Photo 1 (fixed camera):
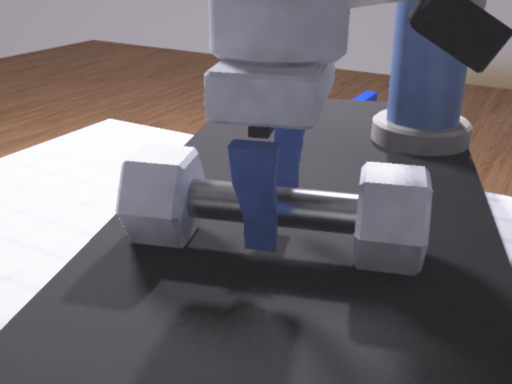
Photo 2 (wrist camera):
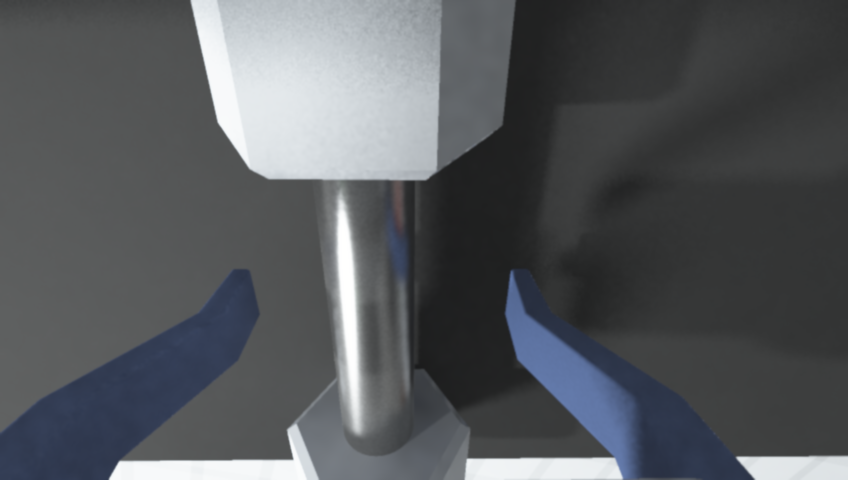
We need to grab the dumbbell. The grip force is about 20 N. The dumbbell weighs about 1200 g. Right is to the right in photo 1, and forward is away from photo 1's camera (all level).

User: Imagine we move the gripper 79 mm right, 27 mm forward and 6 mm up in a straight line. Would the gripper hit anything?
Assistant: Yes
